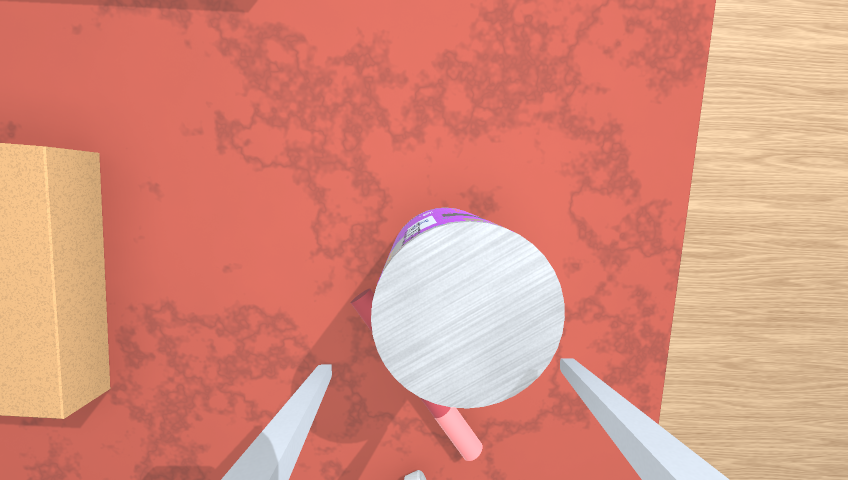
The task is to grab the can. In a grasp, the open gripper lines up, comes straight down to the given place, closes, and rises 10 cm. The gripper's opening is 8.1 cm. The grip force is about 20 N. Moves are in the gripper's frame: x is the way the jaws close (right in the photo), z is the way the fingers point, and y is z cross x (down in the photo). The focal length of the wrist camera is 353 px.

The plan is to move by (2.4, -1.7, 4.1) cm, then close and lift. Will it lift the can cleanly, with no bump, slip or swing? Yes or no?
No

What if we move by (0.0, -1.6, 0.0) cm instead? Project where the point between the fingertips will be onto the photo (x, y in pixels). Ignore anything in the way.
(446, 323)

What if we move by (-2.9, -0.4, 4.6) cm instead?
(376, 312)

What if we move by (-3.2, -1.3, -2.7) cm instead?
(337, 373)

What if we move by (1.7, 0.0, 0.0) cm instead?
(493, 365)
